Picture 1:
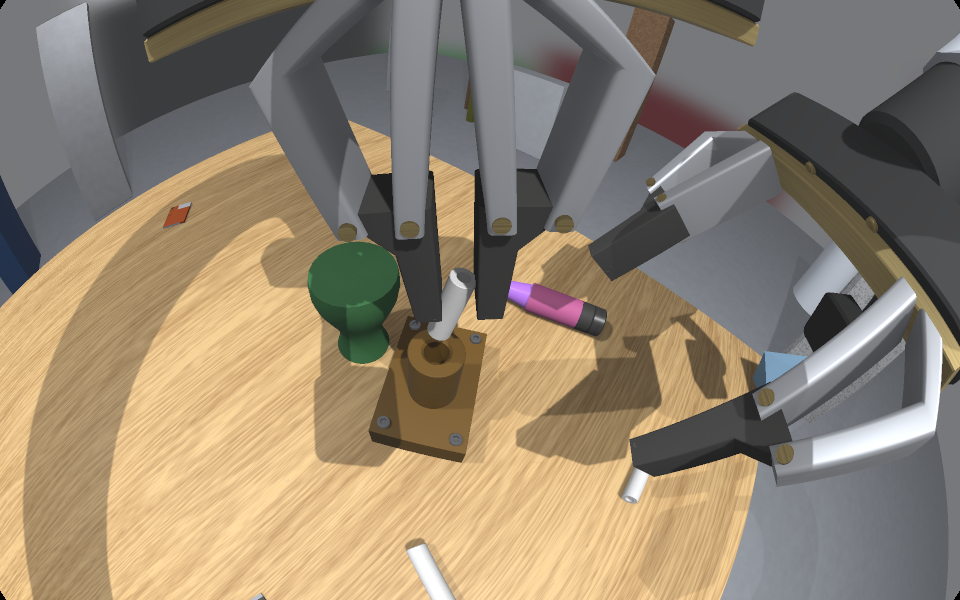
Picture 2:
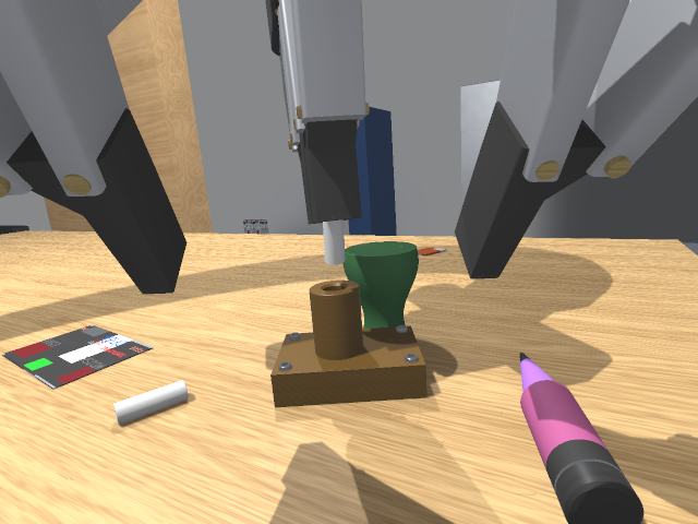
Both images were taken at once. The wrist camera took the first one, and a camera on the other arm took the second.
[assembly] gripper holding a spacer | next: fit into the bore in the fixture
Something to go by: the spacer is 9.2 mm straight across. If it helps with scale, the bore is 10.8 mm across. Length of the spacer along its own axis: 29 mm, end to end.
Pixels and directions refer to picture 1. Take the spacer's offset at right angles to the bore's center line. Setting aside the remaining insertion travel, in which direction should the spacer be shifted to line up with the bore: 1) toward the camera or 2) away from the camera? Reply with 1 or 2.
1
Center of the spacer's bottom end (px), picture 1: (439, 330)
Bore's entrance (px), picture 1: (436, 351)
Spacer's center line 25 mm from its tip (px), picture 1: (460, 285)
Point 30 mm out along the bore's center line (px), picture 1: (443, 302)
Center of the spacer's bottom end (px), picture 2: (334, 260)
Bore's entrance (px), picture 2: (334, 286)
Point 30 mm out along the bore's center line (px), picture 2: (328, 222)
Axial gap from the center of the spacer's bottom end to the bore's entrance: 12.4 mm
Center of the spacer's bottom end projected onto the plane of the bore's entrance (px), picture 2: (337, 286)
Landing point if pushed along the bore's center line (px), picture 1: (437, 348)
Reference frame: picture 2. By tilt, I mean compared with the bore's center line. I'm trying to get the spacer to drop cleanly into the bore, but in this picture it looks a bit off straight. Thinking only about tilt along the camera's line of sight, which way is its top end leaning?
Toward the camera
